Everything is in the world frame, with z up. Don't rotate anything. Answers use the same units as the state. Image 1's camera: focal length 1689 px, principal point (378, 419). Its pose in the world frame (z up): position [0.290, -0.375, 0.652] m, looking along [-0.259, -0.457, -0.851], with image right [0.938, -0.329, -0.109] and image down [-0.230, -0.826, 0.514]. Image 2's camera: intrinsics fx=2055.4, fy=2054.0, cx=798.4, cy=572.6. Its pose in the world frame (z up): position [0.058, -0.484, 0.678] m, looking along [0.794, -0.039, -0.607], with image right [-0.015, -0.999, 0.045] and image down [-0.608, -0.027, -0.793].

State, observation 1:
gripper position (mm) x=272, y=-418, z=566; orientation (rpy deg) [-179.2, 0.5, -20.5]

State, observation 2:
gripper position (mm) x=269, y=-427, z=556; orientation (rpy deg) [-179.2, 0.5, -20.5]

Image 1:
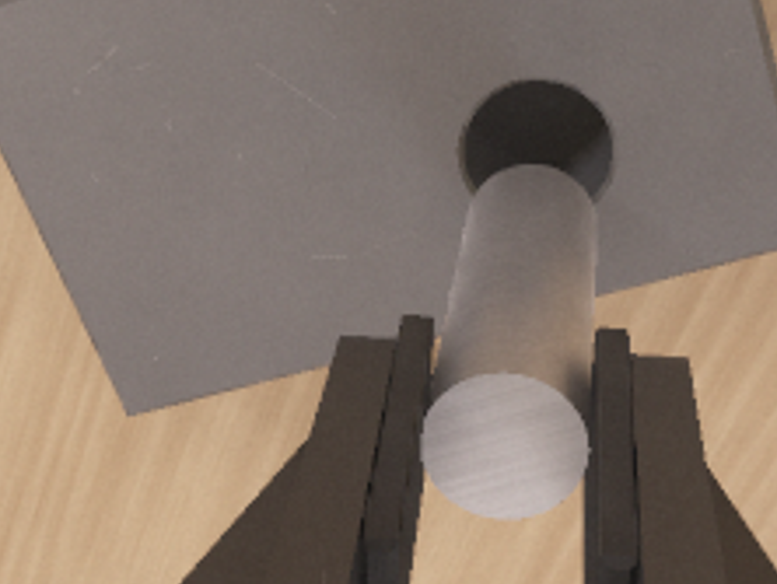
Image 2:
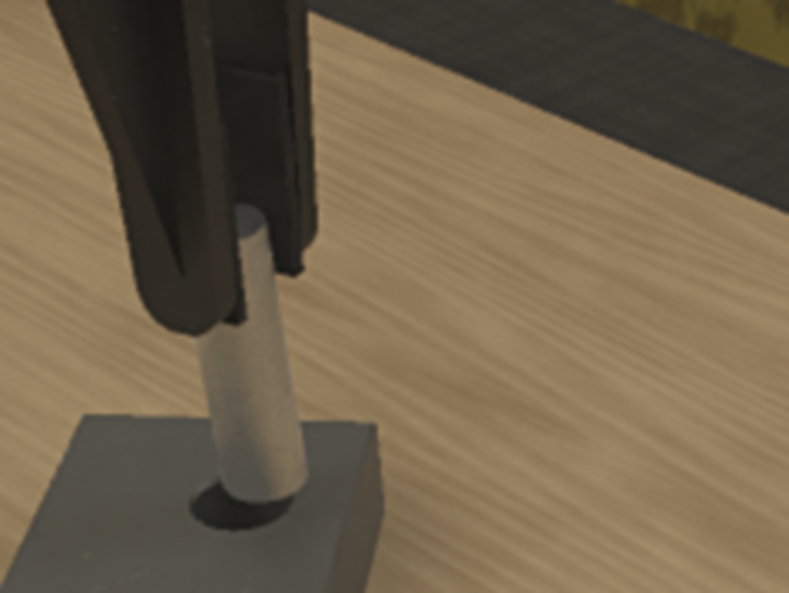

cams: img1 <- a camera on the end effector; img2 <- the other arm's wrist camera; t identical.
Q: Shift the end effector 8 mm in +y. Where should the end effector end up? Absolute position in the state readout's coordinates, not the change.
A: x=269, y=-419, z=556
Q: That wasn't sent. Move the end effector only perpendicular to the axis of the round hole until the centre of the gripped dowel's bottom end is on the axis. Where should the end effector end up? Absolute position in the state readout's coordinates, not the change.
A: x=271, y=-423, z=556
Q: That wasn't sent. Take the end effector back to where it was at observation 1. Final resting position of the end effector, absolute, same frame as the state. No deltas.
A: x=272, y=-418, z=566
